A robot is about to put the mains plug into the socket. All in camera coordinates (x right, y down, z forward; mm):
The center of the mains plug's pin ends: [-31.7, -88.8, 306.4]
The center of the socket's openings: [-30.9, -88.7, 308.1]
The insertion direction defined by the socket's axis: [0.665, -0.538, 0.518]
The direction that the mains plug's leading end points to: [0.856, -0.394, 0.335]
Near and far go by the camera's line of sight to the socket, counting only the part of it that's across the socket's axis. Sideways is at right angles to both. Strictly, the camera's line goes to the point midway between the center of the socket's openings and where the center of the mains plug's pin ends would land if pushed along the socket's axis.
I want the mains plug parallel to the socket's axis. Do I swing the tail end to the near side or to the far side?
near side
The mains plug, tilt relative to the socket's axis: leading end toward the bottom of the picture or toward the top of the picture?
down
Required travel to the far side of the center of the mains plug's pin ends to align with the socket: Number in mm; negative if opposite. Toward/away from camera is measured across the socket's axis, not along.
1.0
